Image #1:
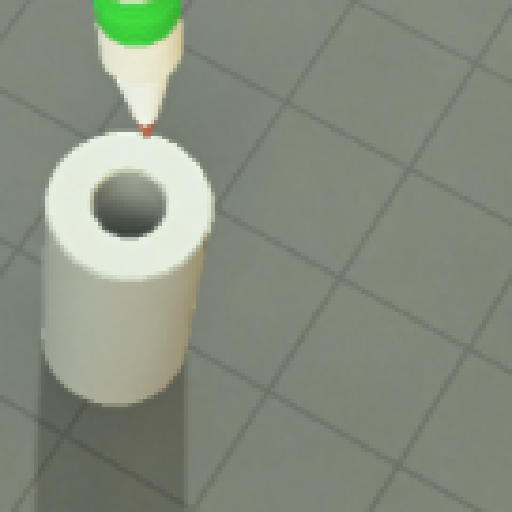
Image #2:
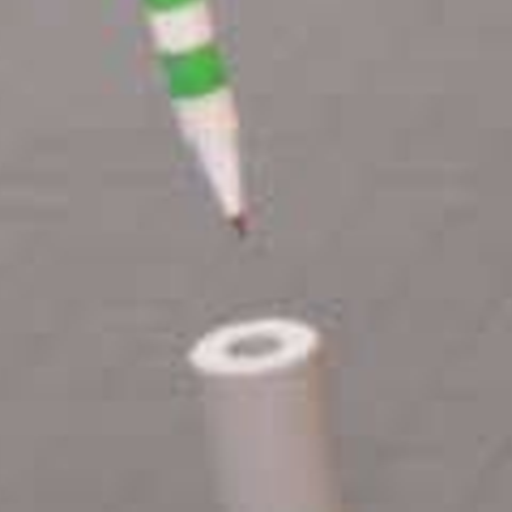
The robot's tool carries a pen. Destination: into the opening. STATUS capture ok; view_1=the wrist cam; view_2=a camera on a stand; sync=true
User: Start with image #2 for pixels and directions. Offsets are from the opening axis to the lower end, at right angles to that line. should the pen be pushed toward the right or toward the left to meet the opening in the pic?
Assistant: toward the left
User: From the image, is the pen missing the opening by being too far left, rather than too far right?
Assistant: No
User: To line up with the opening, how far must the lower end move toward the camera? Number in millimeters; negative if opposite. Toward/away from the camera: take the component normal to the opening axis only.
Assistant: -0.9
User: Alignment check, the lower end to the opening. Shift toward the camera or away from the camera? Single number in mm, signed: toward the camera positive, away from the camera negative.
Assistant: -0.9
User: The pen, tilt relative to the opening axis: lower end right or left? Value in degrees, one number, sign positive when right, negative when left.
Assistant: 5.5
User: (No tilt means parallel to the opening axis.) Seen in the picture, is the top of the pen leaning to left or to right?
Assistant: left
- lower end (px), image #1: [147, 135]
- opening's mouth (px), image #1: [129, 204]
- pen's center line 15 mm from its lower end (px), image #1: [141, 54]
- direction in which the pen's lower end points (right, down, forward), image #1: [0.10, 0.32, 0.94]
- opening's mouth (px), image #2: [254, 345]
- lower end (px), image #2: [242, 237]
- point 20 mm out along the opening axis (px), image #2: [230, 213]
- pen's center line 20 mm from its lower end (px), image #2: [204, 104]
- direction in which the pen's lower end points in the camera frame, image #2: [0.18, 0.81, 0.56]
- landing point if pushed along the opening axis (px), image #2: [262, 347]
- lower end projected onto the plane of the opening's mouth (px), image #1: [138, 212]
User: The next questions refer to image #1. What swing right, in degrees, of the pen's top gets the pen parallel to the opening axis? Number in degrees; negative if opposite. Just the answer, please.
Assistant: 5.6
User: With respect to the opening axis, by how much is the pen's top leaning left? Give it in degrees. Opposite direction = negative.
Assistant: 5.6
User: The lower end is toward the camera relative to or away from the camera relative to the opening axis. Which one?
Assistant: toward
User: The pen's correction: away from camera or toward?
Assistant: Away from the camera.
